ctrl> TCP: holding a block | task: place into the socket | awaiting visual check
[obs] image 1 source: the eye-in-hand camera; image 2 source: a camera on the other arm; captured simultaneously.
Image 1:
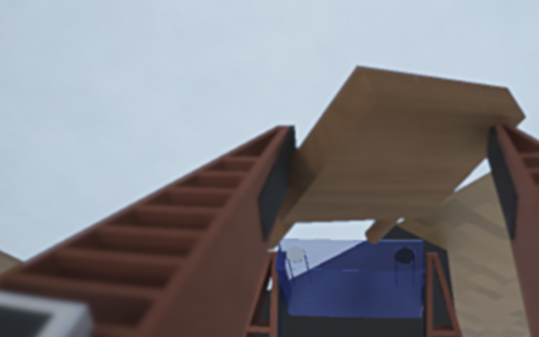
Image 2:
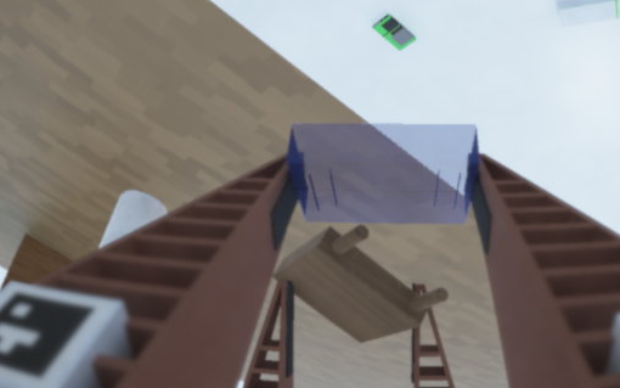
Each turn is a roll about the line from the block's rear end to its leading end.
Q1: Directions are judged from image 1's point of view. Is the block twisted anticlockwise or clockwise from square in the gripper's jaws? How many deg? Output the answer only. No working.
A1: 27° anticlockwise
